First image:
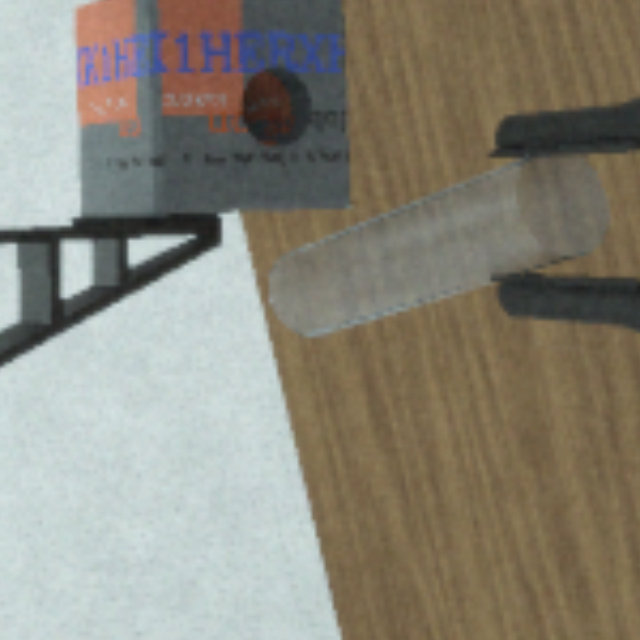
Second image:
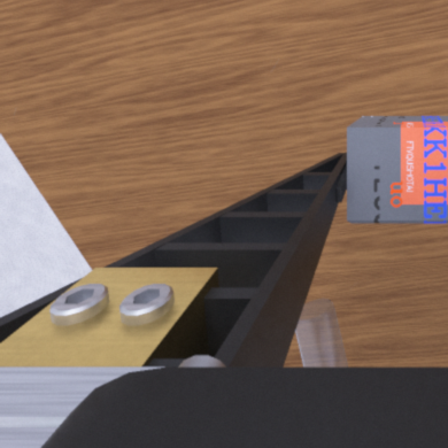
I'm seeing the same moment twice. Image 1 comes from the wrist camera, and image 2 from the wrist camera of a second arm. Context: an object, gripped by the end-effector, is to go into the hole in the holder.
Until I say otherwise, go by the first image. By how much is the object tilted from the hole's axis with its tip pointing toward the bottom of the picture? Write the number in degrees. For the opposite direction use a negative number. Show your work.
Tip at (302, 294)
30 mm back along its center line: (445, 243)
If it were straight, that would be at (454, 305)
The difference has a component of 61.7 px toward the top of the picture
At about 8.99 px/mm, that's 61.7 / 8.99 = 6.9 mm
Its tail end leans asin(6.9 / 30) = 13° that way, so its tip points toward the bottom of the picture
Answer: 13

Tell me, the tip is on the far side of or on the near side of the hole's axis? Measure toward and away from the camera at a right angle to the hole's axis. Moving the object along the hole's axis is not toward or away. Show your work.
The first image: tip at (302, 294), hole at (276, 107)
The second image: tip at (312, 308), hole at (406, 202)
Let g be the gap along the axis, d the offset away from the first image's camera, and s the offset downward in the first image
s ≈ 25.8 mm
In the first image it looks 0.5 mm out along the axis: 0.54 g + 0.84 d - 0.08 s = 0.5
In the second image it looks 28.3 mm out along the axis: 0.96 g - 0.29 d = 28.3
Solving: g = 25.5 mm, d = -13.3 mm
Answer: near side

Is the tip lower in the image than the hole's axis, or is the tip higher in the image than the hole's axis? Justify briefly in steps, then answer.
Tip at (302, 294), hole at (276, 107)
Gap along the axis ≈ 25.7 mm
Pushed straight in, it lands at (202, 286)
Its miss has a component of 177.2 px toward the bottom of the picture
Scale that way ≈ 6.88 px/mm
Offset = 177.2 / 6.88 = 25.8 mm
Answer: lower
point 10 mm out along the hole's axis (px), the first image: (315, 102)
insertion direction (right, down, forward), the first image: [-0.34, 0.03, 0.94]
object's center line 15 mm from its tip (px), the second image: (325, 361)
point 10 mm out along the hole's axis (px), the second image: (406, 234)
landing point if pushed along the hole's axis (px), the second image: (312, 216)
